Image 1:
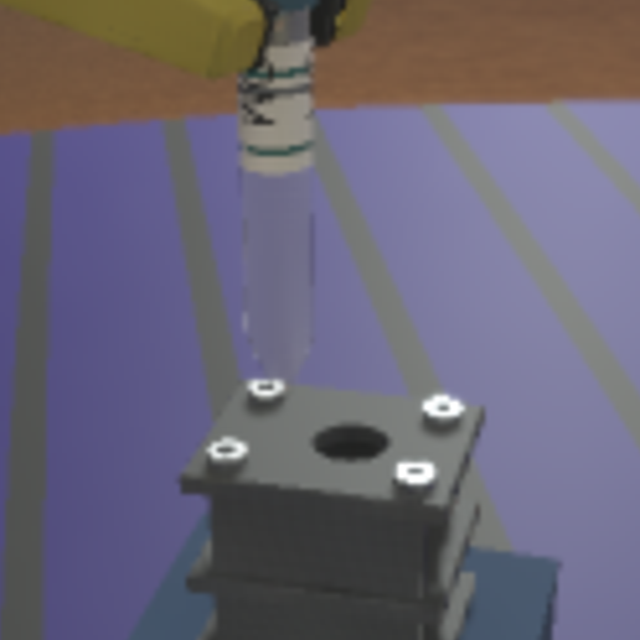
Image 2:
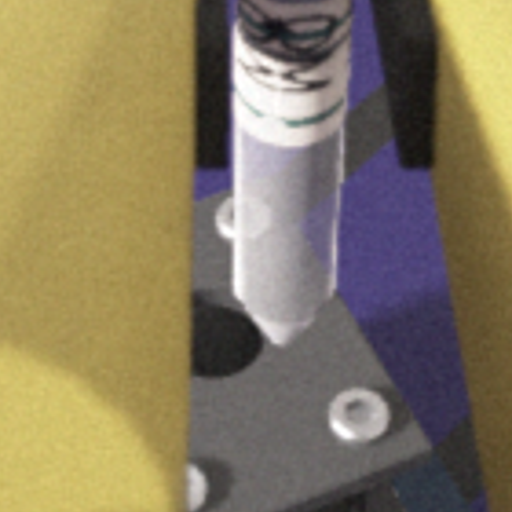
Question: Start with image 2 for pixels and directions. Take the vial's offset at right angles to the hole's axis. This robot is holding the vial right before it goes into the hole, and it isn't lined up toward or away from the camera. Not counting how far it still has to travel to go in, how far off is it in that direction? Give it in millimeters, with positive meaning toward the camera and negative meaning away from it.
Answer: +7 mm
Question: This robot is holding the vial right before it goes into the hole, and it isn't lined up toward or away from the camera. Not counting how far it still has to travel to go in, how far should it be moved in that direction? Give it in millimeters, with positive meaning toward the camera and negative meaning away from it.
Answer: -7 mm
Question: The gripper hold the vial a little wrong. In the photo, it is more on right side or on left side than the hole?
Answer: Right side
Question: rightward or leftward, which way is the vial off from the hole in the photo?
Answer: rightward
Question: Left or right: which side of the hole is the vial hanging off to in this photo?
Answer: right
